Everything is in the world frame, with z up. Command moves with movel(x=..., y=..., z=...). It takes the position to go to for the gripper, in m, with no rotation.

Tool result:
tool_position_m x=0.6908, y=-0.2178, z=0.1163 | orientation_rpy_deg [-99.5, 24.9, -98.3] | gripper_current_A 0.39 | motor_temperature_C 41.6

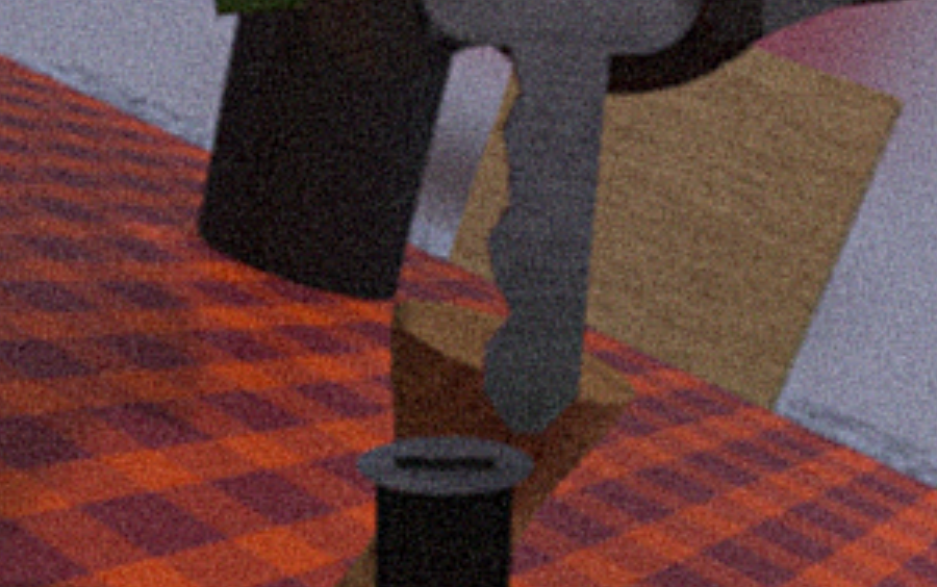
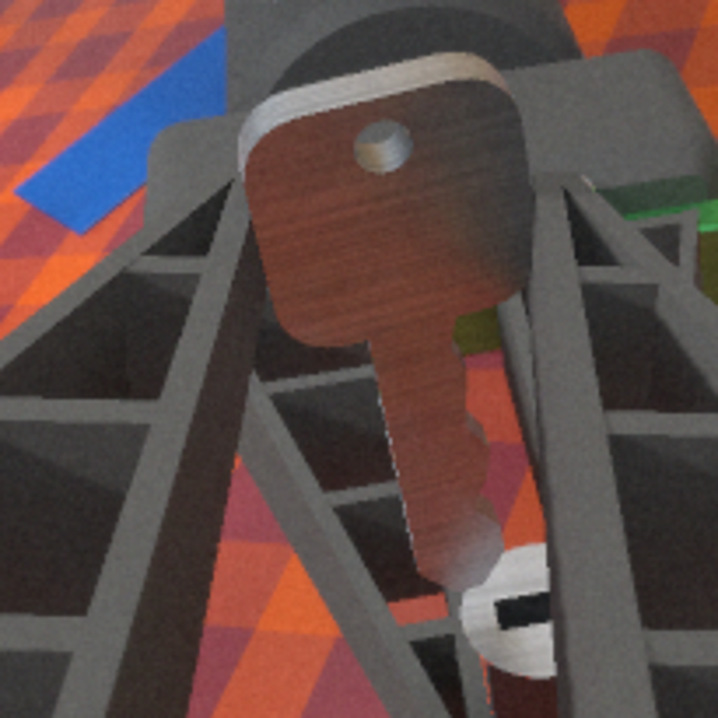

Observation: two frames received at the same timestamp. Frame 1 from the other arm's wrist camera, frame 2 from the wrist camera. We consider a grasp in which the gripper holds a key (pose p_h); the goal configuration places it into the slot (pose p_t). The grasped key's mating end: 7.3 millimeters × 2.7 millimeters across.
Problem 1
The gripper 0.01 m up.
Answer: movel(x=0.6908, y=-0.2178, z=0.1263)
